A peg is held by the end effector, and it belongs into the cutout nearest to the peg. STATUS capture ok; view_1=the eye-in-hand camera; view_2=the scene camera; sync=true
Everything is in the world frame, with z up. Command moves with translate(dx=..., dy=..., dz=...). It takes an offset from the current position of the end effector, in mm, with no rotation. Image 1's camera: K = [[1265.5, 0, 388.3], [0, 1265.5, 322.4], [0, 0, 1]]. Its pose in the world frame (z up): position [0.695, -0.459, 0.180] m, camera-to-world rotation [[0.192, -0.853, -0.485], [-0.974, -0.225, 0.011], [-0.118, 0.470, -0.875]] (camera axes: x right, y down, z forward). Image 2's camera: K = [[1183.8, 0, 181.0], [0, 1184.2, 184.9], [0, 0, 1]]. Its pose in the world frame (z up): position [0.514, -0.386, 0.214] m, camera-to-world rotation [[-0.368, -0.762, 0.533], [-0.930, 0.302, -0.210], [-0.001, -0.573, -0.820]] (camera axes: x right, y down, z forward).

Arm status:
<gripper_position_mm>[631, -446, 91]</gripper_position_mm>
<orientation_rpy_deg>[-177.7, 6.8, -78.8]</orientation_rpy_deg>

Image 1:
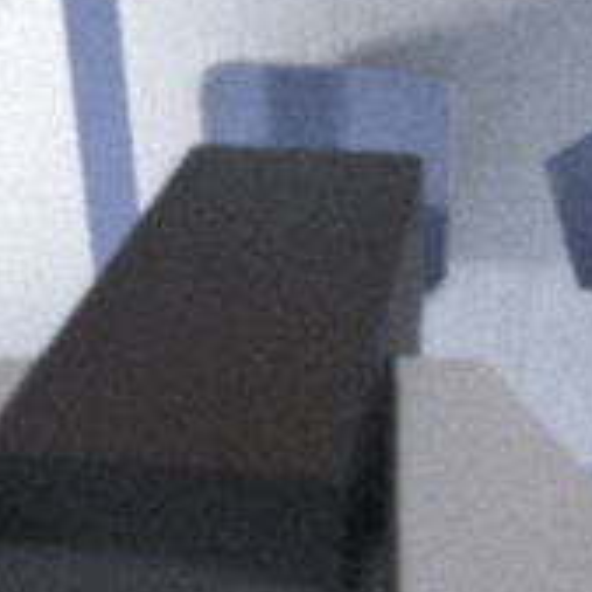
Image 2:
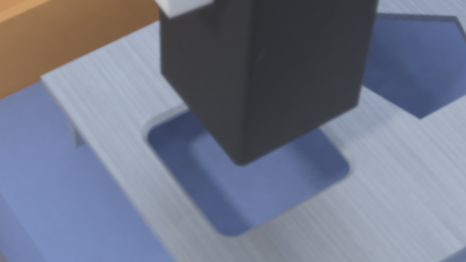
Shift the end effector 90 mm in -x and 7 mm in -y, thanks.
translate(dx=-90, dy=-7, dz=0)
